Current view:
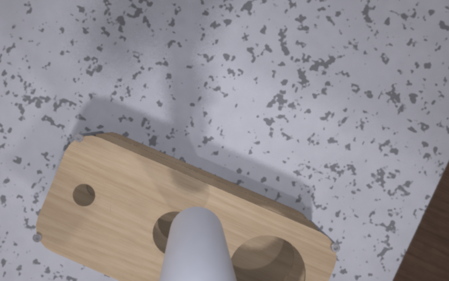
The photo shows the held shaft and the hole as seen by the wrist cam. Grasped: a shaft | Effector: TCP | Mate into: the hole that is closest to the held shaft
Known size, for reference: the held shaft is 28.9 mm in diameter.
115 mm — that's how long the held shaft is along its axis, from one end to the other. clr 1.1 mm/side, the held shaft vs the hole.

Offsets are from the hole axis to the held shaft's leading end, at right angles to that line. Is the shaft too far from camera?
No

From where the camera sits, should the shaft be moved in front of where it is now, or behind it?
behind

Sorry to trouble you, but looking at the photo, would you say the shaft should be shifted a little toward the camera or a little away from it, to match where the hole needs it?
away

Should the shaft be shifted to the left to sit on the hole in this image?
Yes

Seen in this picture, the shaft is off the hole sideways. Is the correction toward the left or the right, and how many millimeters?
Toward the left, 12.7 mm

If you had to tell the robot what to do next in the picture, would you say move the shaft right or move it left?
I'd say move it left.
